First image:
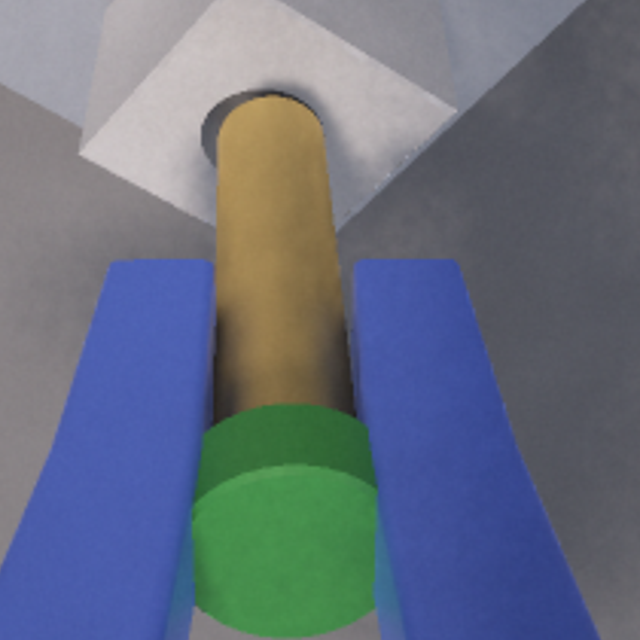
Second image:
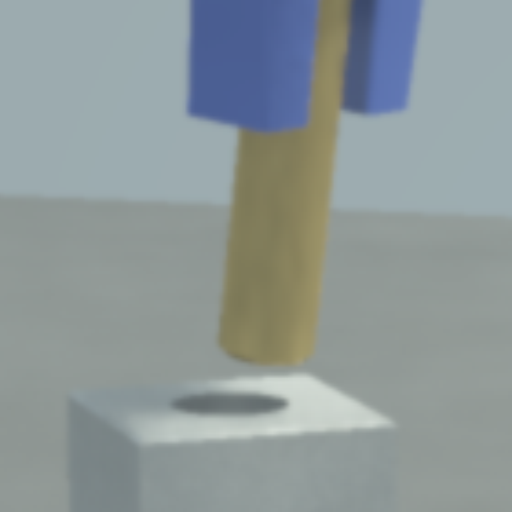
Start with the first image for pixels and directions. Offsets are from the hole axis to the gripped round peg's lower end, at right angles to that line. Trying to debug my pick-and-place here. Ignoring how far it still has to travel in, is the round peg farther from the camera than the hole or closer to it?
Closer
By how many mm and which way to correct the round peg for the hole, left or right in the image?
1 mm left
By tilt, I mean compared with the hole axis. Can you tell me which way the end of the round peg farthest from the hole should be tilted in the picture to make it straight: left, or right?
Left
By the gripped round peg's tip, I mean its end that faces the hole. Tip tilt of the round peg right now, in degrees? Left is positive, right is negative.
+1.7°
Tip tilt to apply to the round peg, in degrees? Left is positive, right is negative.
-1.7°
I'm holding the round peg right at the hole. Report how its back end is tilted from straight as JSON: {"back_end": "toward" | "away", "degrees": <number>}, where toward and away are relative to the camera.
{"back_end": "toward", "degrees": 8.8}
